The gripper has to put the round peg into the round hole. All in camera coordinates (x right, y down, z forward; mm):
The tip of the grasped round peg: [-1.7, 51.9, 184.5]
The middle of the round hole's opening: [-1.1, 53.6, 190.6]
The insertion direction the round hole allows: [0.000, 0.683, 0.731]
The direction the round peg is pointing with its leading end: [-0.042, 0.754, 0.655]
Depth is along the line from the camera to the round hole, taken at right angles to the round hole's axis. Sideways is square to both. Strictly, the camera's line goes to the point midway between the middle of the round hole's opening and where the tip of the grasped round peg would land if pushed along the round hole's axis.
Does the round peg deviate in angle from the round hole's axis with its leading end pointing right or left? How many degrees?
3 deg left
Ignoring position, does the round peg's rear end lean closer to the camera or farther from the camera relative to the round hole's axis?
farther
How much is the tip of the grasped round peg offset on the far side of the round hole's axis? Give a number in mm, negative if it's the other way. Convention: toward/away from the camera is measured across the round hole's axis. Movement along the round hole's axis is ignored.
-2.9
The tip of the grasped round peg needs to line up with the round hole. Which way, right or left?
right
